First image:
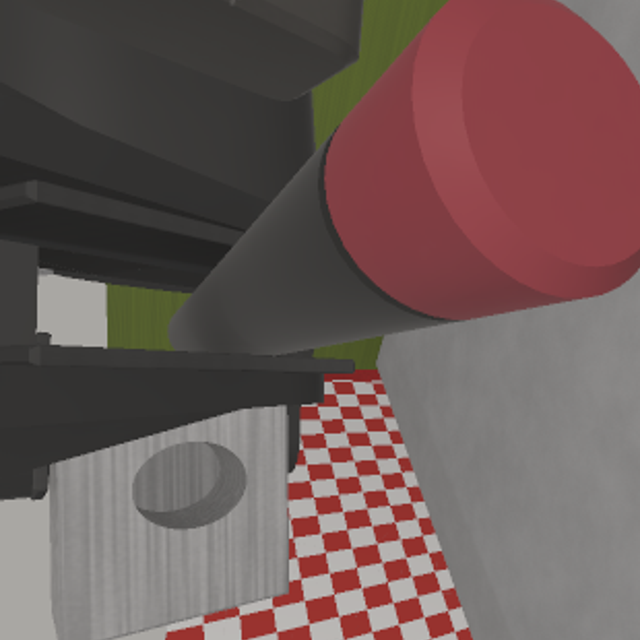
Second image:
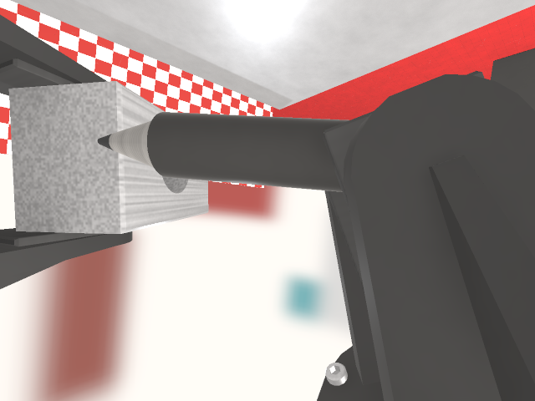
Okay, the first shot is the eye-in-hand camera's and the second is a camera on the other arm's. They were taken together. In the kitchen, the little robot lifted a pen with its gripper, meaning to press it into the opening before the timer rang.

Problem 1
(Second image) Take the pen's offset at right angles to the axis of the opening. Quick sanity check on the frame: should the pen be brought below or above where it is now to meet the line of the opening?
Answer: Below
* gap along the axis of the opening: 0.9 mm
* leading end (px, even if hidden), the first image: (202, 338)
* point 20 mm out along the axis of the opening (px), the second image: (242, 165)
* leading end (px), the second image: (100, 141)
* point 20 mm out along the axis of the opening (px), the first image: (221, 500)
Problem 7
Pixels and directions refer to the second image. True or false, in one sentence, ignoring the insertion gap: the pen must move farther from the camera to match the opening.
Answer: True, it must move farther from the camera.
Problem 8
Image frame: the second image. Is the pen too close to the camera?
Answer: Yes.
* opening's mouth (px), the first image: (192, 485)
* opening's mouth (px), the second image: (176, 167)
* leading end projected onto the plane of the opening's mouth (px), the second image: (95, 141)
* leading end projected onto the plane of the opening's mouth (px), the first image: (201, 339)
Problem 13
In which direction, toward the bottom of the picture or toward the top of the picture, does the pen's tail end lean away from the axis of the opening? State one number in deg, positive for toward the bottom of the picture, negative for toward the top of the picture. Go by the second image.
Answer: 5
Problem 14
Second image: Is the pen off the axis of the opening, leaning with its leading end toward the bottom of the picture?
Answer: no
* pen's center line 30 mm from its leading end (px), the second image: (271, 152)
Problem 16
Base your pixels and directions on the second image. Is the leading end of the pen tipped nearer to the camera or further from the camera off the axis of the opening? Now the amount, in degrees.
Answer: further, 1°
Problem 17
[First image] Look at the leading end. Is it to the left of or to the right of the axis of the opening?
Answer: right
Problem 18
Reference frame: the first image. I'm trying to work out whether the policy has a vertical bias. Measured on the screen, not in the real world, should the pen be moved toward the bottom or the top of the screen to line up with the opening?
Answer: Bottom
